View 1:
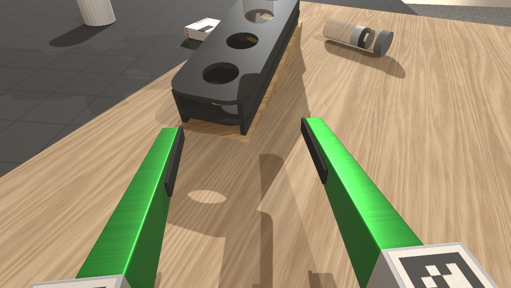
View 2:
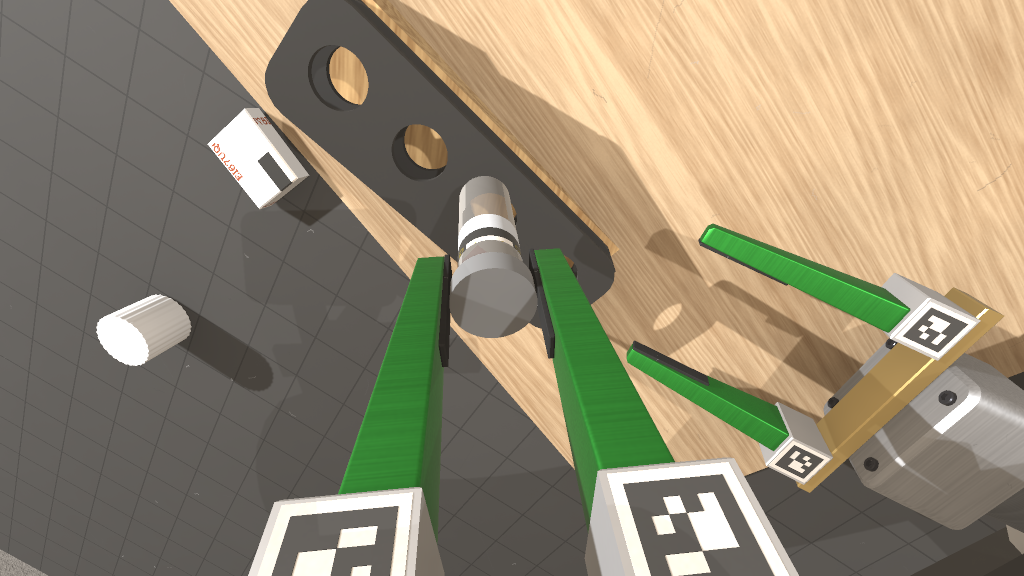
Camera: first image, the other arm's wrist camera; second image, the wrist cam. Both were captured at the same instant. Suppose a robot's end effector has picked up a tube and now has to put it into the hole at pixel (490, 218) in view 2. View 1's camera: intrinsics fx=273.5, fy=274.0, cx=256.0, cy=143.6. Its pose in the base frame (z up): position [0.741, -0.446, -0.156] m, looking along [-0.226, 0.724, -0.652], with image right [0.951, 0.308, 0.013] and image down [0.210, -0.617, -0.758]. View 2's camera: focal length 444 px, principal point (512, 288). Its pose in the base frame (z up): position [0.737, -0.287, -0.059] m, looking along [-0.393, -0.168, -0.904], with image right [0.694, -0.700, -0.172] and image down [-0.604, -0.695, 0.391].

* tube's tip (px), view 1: (258, 15)
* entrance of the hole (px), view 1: (242, 40)
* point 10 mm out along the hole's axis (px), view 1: (240, 24)
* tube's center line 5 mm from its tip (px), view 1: (258, 7)
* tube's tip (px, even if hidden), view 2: (484, 198)
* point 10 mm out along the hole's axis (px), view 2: (487, 229)
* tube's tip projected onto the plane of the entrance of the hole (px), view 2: (488, 187)
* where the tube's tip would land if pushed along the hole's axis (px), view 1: (259, 35)
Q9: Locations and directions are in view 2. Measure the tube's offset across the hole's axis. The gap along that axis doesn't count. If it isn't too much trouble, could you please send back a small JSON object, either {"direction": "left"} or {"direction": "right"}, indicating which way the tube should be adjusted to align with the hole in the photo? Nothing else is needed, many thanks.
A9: {"direction": "right"}
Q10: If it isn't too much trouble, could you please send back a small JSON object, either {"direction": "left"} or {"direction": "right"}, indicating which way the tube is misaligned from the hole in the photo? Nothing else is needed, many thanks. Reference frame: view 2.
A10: {"direction": "left"}
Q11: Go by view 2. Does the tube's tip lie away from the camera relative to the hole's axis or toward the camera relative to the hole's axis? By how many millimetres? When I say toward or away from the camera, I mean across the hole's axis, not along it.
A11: 11.1 mm toward
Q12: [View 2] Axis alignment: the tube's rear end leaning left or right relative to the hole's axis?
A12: right
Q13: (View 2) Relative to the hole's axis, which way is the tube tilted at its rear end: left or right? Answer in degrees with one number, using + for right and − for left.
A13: 9
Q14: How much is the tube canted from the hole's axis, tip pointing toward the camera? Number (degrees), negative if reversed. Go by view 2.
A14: 3
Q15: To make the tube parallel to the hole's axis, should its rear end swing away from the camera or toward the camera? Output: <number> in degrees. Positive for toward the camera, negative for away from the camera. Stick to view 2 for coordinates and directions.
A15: 3
